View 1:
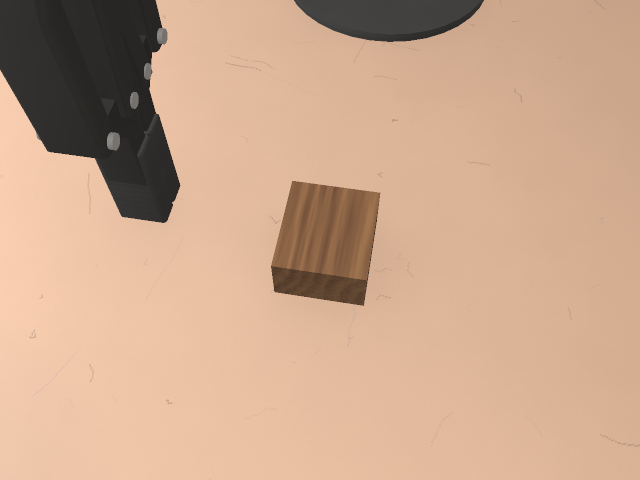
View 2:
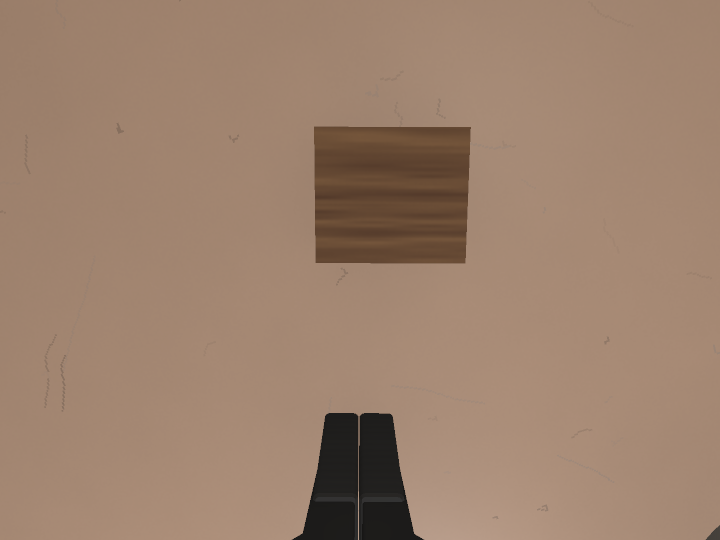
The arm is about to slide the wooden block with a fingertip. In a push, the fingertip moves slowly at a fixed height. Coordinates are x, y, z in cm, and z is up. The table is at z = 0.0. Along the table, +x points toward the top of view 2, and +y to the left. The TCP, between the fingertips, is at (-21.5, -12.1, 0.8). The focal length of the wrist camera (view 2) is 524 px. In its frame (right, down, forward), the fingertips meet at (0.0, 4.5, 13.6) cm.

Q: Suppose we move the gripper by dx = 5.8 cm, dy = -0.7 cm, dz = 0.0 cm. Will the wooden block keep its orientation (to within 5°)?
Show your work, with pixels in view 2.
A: The push goes from (358, 442) to (385, 220).
In view 2, it goes mostly up.
The center of mass is at (389, 195).
The push's line passes through the center of mass.
Pushing up, through the center of mass, slides it with almost no turn.
Answer: Yes

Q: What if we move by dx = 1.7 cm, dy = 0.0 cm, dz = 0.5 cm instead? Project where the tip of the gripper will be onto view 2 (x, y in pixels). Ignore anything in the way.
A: (358, 389)

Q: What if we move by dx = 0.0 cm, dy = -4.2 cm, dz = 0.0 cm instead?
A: (518, 442)
